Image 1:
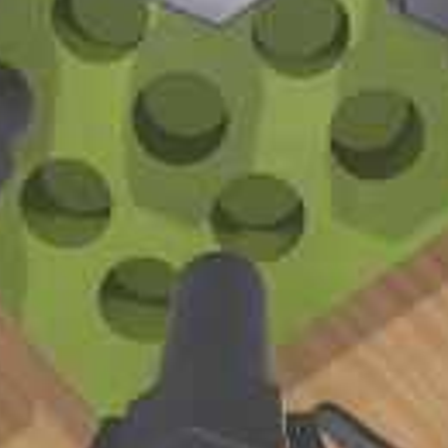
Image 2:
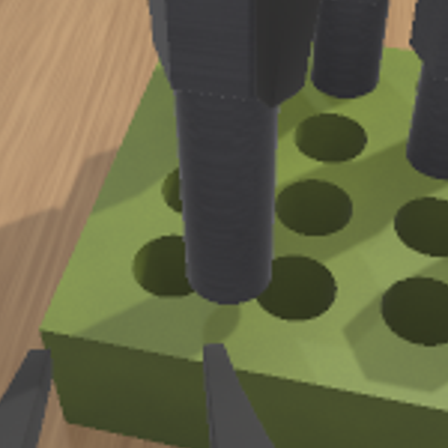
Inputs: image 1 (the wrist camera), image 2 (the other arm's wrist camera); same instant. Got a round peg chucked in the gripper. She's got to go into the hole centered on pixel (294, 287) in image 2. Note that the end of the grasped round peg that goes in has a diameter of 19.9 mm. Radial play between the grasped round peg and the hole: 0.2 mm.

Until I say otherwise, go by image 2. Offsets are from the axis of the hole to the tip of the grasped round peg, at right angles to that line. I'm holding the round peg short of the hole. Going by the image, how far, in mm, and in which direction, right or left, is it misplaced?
15.7 mm, left
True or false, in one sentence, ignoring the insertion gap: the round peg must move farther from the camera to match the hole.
True, it must move farther from the camera.
